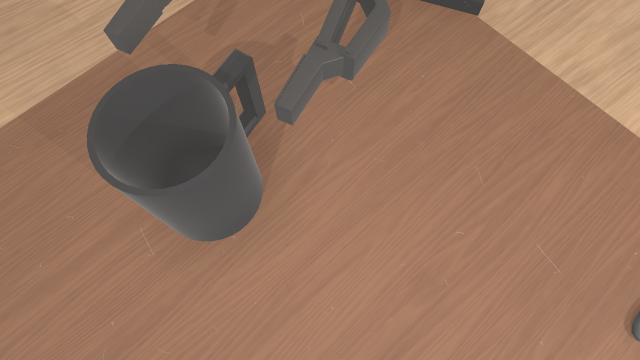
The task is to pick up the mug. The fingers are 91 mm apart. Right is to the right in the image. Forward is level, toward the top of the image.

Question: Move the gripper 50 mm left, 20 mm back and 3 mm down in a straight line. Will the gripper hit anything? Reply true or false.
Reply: true
